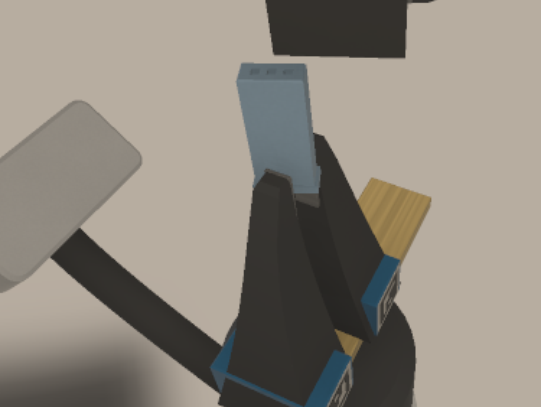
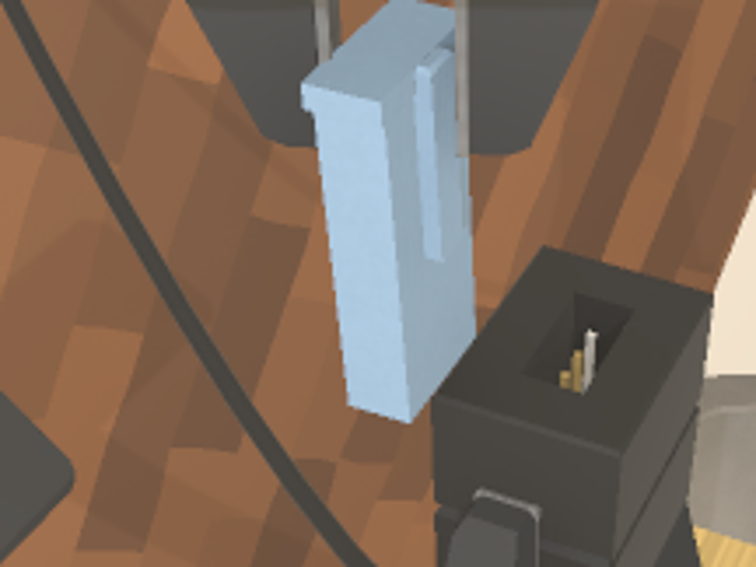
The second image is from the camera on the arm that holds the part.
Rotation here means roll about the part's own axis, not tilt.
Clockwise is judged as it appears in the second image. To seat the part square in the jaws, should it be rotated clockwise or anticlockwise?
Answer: anticlockwise
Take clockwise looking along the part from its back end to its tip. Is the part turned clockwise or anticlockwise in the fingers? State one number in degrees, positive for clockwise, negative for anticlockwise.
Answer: 23
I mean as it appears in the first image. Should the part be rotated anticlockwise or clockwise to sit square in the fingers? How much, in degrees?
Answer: 23° clockwise
